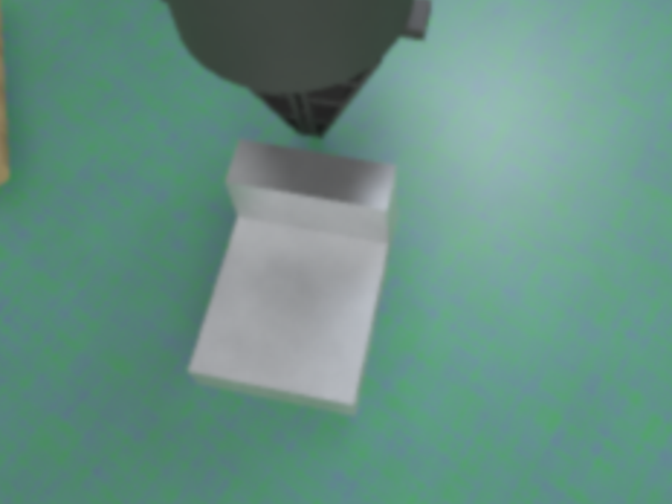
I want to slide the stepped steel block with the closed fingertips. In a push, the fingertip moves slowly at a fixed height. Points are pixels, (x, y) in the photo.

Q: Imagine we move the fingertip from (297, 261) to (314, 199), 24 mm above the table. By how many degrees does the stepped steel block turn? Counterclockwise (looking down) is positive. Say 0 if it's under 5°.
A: 0
